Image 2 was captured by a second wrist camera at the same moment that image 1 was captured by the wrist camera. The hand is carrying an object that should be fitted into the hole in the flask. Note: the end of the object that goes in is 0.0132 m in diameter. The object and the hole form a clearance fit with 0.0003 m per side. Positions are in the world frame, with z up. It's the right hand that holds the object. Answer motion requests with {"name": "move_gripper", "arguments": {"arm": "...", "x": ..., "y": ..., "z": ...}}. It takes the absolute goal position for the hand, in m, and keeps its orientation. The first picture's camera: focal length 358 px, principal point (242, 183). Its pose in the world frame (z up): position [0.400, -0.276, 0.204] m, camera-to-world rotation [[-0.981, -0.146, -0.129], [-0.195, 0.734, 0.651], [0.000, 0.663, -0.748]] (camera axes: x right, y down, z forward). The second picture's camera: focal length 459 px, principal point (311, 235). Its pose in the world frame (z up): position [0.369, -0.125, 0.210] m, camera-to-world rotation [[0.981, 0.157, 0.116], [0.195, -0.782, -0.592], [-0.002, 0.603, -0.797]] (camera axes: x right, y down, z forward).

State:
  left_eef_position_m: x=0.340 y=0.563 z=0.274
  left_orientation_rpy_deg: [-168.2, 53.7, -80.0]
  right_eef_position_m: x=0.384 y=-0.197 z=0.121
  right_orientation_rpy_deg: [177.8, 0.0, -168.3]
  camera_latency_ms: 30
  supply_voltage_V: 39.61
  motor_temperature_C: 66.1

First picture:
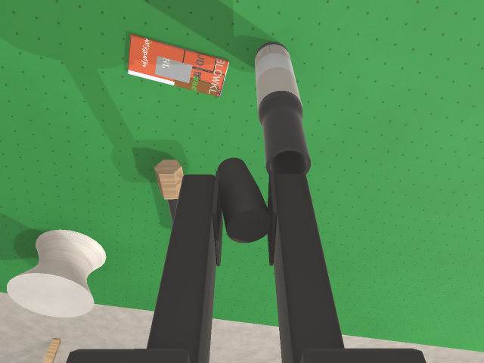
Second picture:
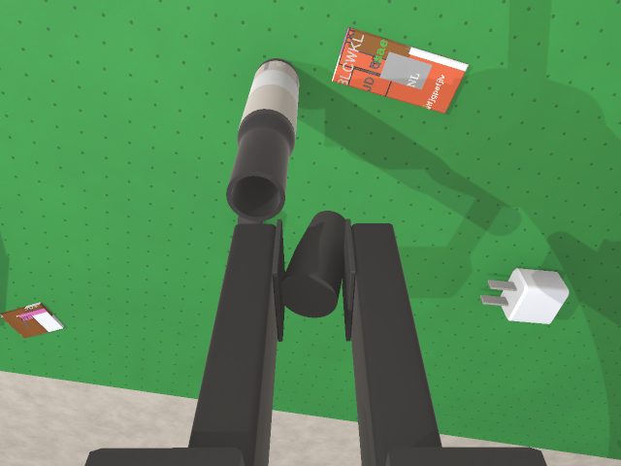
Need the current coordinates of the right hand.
x=0.384 y=-0.197 z=0.121

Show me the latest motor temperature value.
66.1 C

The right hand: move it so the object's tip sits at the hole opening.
{"name": "move_gripper", "arguments": {"arm": "right", "x": 0.363, "y": -0.197, "z": 0.113}}
